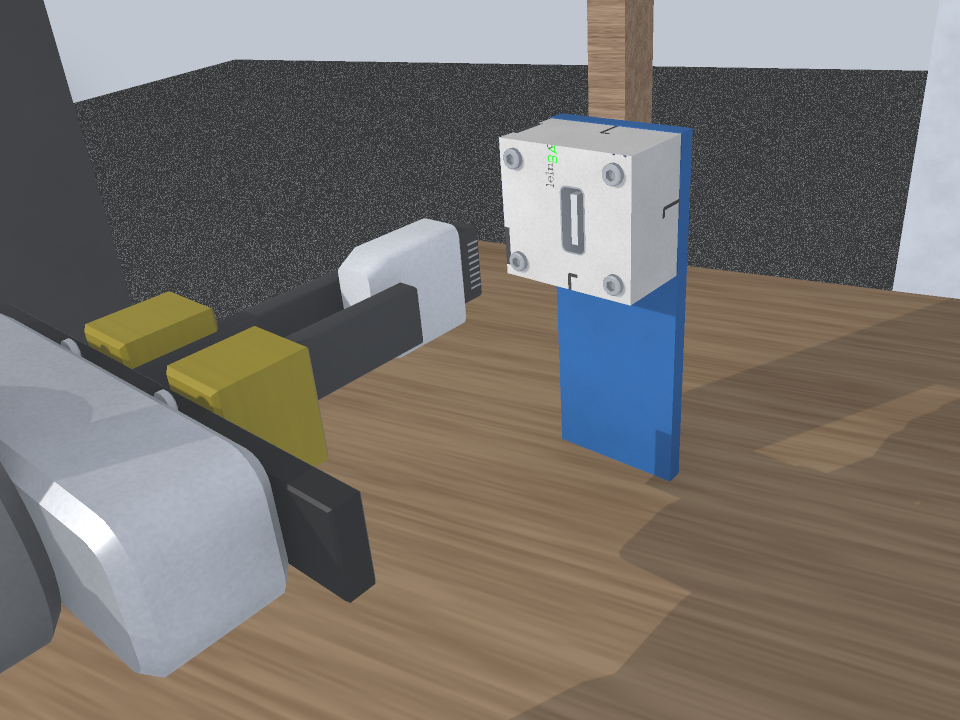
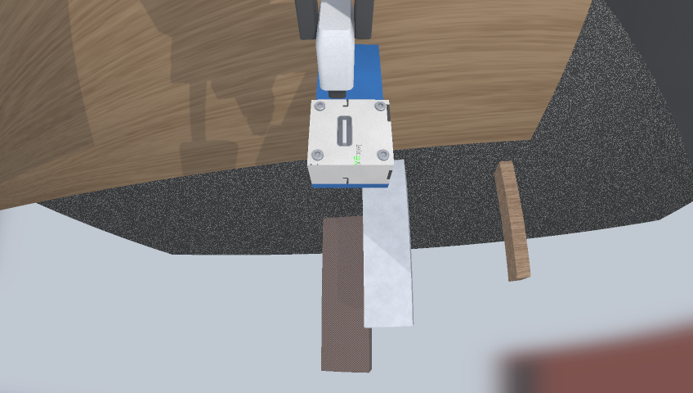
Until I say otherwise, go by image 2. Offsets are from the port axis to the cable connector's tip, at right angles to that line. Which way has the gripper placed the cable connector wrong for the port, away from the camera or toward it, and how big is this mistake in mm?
Toward the camera, 5 mm.
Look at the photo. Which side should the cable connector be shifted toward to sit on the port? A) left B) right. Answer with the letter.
B
